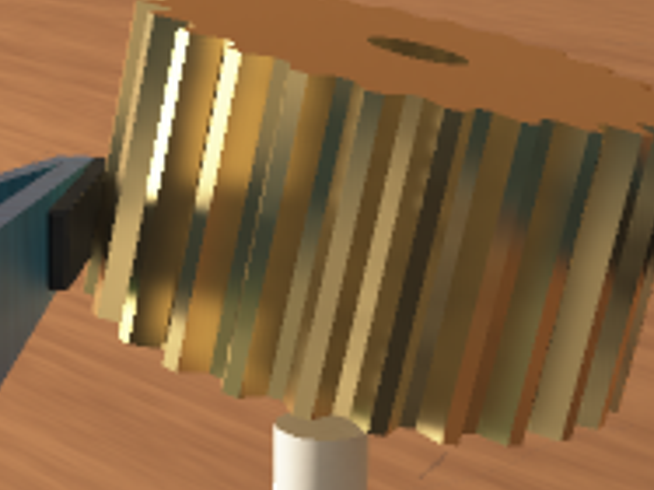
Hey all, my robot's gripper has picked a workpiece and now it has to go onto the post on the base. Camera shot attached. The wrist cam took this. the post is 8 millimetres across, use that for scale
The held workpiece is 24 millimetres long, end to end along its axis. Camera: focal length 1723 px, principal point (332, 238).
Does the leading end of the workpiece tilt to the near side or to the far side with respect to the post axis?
Far side
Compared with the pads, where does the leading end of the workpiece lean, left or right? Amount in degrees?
Left, 11°
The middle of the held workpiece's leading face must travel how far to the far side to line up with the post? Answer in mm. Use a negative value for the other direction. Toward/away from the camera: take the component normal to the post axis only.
0.1
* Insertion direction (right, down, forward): [-0.03, 0.97, 0.23]
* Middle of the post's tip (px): (322, 424)
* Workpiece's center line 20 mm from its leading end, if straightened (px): (362, 87)
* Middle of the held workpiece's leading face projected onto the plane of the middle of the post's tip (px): (350, 425)
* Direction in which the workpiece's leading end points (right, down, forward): [-0.21, 0.94, 0.26]
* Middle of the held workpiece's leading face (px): (353, 329)
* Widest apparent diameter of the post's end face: 95 px
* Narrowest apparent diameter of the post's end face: 31 px
